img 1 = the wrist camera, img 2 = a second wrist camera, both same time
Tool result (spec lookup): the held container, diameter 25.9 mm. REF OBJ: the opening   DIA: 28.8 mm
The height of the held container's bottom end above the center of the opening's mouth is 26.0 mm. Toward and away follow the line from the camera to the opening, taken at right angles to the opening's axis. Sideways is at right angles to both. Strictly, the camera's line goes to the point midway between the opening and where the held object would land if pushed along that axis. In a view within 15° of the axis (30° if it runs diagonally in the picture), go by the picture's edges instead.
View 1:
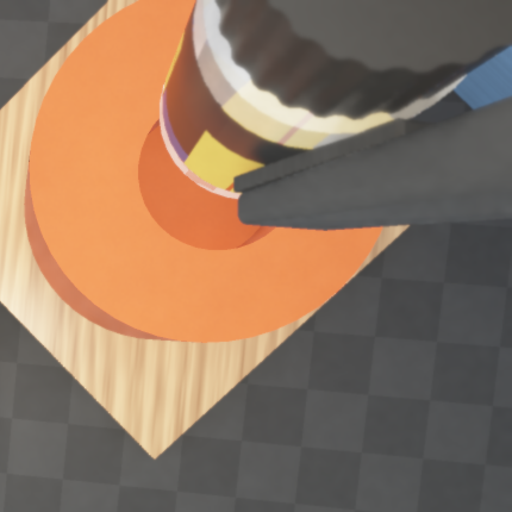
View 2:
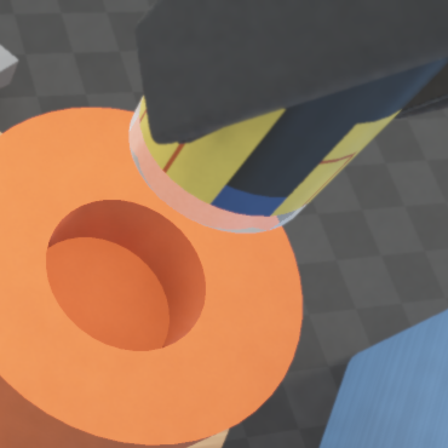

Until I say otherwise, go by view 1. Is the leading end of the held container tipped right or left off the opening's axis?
Right
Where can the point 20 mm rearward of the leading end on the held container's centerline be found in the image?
(295, 58)
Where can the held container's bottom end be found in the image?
(251, 111)
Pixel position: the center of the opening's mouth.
(219, 170)
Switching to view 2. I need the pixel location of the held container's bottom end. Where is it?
(212, 164)
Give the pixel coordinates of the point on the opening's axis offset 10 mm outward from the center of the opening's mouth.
(153, 243)
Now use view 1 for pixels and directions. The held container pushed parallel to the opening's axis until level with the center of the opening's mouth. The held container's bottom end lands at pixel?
(201, 156)
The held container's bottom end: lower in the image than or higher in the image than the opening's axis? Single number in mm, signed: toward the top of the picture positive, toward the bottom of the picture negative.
3
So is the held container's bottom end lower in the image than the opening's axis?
No
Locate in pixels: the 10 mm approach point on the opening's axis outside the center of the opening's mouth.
(237, 156)
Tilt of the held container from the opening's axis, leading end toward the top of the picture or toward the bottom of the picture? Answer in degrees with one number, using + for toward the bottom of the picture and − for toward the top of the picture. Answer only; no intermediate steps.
0.0
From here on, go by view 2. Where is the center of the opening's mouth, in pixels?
(126, 272)
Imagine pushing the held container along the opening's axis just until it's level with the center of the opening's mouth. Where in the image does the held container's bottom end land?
(133, 253)
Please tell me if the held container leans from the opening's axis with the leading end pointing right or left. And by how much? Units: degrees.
4.2 degrees right
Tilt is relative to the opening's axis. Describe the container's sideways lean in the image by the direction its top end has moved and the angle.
Left, 4.2°
